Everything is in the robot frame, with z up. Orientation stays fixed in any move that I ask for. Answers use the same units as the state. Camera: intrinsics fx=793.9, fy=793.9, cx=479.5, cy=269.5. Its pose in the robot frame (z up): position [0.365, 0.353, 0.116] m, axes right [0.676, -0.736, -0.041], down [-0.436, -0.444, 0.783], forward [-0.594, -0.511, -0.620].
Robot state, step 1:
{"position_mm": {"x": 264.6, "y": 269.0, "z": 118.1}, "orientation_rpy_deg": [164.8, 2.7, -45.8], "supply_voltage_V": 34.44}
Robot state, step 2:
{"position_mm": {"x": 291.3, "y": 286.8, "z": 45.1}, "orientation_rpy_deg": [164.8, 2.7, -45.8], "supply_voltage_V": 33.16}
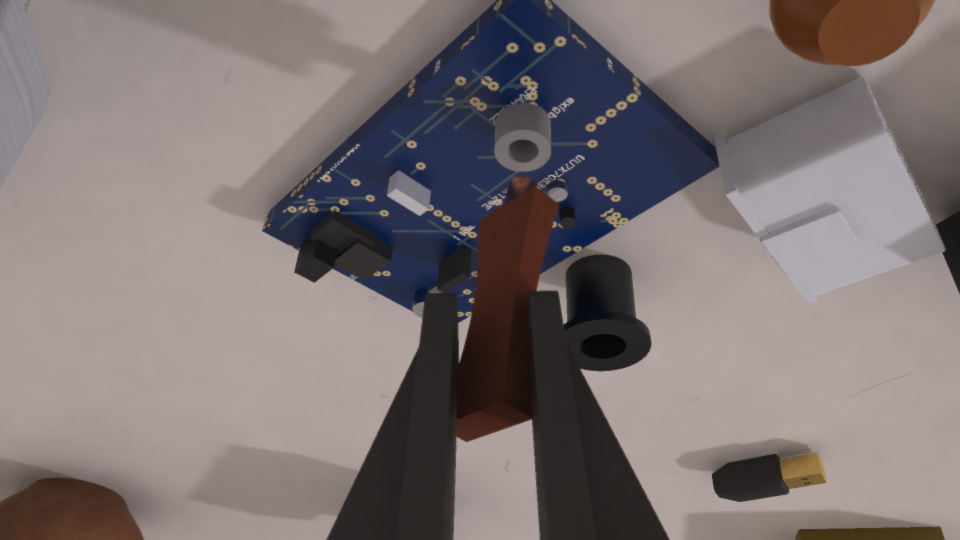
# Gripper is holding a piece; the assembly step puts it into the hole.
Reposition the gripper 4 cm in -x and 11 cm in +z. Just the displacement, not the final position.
{"x": -40.0, "y": 0.0, "z": 110.0}
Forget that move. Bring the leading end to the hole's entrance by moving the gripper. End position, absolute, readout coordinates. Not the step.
{"x": 293.4, "y": 288.9, "z": 39.4}
